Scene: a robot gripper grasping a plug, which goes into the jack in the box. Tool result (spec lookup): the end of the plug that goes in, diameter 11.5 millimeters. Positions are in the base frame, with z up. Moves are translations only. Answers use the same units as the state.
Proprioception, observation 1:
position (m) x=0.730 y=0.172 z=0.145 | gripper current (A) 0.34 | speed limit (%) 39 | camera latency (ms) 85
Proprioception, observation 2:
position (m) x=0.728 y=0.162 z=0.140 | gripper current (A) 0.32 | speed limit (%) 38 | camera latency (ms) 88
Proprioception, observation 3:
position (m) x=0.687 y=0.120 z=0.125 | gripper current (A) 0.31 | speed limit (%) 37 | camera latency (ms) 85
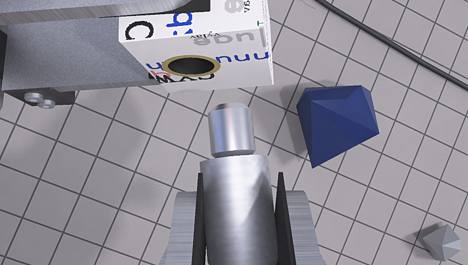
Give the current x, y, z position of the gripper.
x=0.687 y=0.120 z=0.125
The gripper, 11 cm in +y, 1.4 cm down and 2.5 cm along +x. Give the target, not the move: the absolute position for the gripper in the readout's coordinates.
x=0.712 y=0.230 z=0.111
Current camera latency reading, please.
85 ms
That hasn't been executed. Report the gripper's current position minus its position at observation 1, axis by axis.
x=-0.043 y=-0.052 z=-0.020
